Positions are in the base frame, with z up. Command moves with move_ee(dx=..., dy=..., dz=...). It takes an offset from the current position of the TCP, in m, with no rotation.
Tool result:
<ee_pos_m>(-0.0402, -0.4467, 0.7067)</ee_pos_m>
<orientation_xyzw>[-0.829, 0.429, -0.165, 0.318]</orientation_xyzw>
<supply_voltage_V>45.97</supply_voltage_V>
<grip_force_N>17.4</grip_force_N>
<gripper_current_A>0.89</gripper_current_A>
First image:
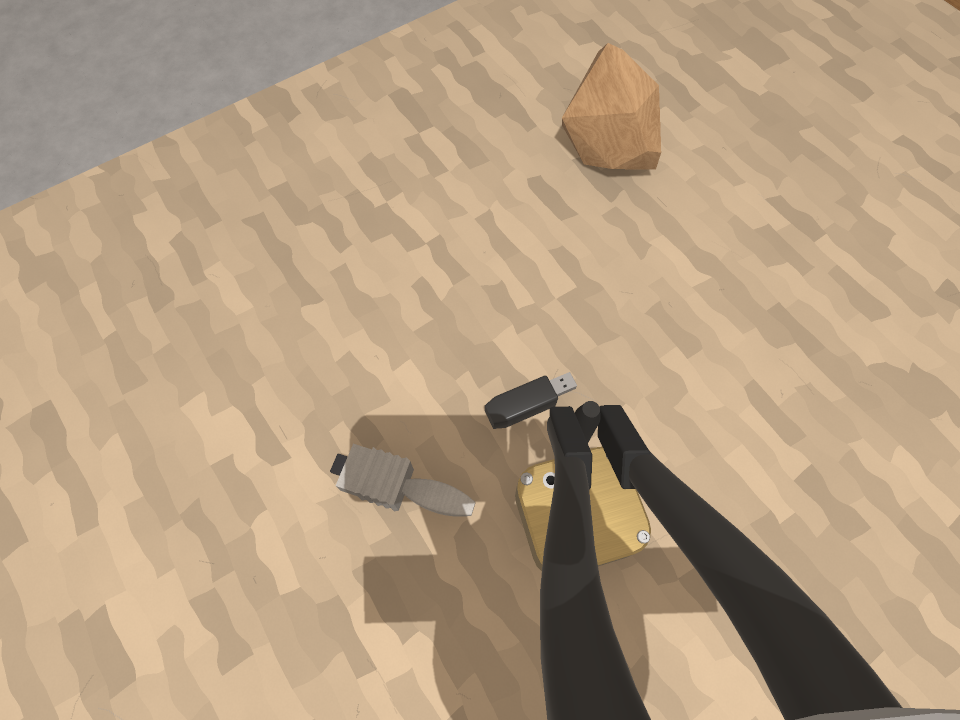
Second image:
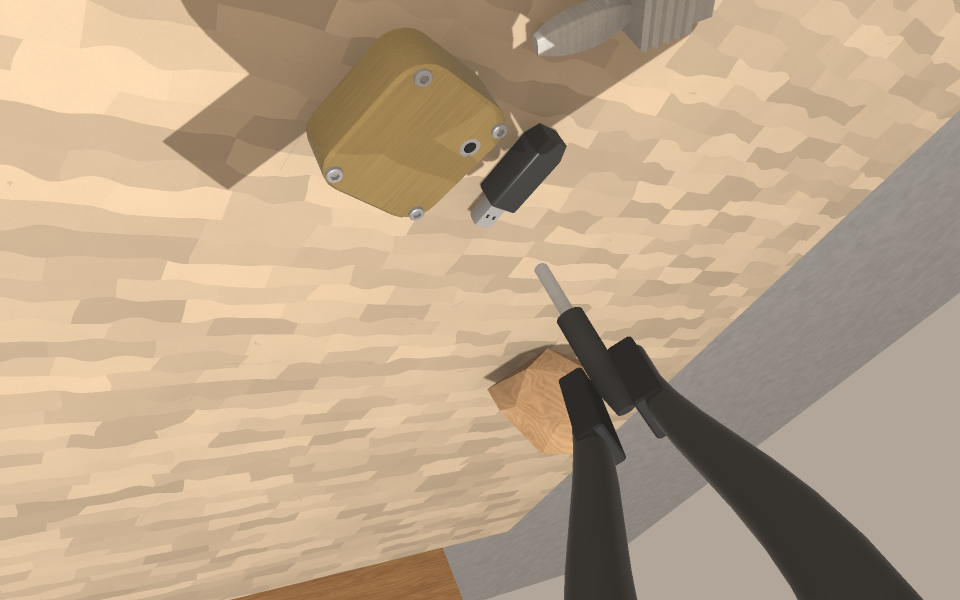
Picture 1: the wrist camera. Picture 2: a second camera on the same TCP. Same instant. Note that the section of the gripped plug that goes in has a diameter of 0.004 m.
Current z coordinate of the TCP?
0.7067 m
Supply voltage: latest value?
45.97 V
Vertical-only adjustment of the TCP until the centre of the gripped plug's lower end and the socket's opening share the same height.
move_ee(dx=0.0000, dy=0.0000, dz=-0.0542)
